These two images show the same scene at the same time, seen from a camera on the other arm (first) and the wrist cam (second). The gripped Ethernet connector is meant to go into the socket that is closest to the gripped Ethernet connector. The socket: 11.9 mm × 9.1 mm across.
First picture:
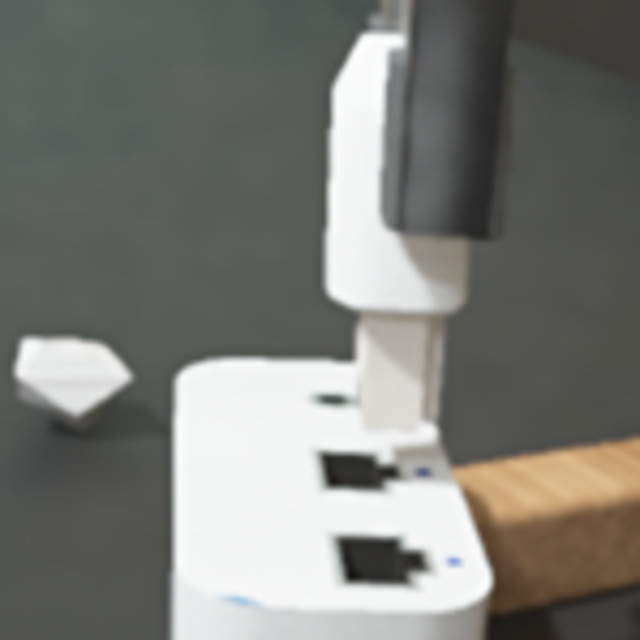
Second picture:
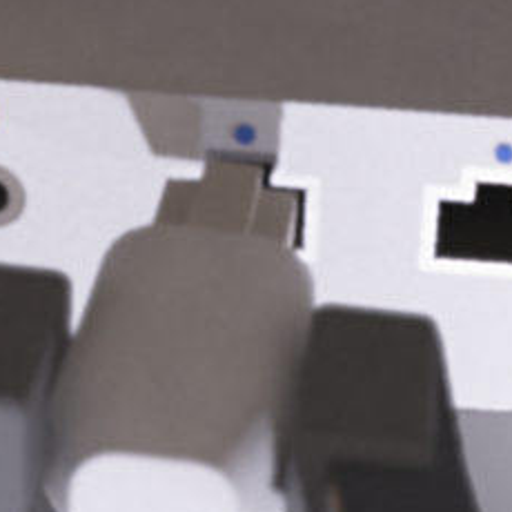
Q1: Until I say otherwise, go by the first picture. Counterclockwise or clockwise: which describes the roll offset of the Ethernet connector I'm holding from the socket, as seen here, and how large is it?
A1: Clockwise, 3°.
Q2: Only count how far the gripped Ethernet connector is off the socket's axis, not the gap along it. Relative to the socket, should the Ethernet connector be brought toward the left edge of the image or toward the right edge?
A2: It should be brought toward the left edge.
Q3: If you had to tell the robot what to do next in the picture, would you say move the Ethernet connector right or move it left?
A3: I'd say move it left.
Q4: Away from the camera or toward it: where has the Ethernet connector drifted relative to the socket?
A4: Away from it
